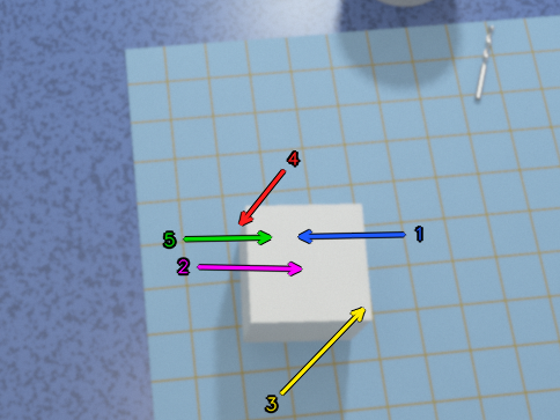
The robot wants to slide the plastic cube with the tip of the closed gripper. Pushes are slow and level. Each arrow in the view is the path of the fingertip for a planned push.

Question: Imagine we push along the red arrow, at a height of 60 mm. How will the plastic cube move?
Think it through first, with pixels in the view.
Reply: The push goes from [283, 171] to [241, 223].
In the view, it goes mostly down.
The center of mass is at [300, 275]. Projected to the push's height, it's at [306, 263].
The push's line passes left of the center of mass.
Pushing down, left of the center of mass, turns it counterclockwise.
Answer: It slides, and turns counterclockwise by about 25° (seen from above).
